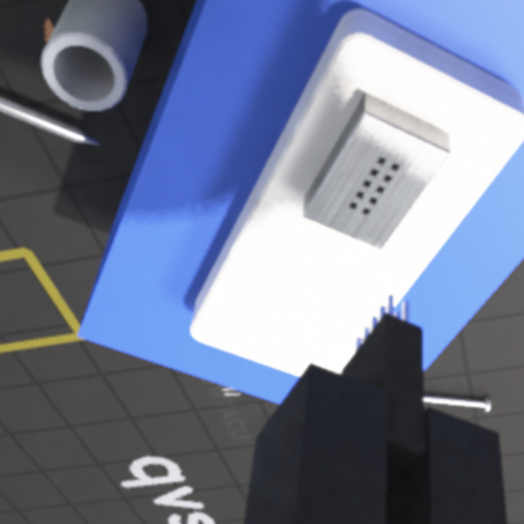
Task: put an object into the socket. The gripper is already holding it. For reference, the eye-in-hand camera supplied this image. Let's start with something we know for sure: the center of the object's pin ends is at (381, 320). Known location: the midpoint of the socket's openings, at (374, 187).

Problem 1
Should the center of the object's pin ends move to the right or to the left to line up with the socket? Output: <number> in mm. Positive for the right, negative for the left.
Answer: -1.2

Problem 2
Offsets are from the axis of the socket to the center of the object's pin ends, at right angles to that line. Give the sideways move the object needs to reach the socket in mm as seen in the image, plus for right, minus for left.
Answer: -1.2 mm

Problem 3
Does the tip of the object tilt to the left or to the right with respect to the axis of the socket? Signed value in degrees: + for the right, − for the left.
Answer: +1

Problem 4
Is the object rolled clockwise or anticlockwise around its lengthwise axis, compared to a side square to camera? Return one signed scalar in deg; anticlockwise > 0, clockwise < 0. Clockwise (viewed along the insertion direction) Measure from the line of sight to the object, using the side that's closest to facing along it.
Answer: -28

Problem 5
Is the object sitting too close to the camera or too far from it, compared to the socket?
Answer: Too far

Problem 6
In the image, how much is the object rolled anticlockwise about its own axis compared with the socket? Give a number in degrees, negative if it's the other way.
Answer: 0

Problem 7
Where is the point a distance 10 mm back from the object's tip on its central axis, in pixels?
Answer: (380, 369)

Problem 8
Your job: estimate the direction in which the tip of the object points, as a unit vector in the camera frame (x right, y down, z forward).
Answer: [0.05, -0.76, 0.65]

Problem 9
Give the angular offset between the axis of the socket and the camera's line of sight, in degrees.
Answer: 36°

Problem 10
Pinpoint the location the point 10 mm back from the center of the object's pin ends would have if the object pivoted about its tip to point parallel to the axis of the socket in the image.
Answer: (381, 369)

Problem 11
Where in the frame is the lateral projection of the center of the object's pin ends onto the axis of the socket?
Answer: (373, 299)

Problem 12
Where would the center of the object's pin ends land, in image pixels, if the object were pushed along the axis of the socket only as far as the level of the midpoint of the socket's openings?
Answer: (380, 208)
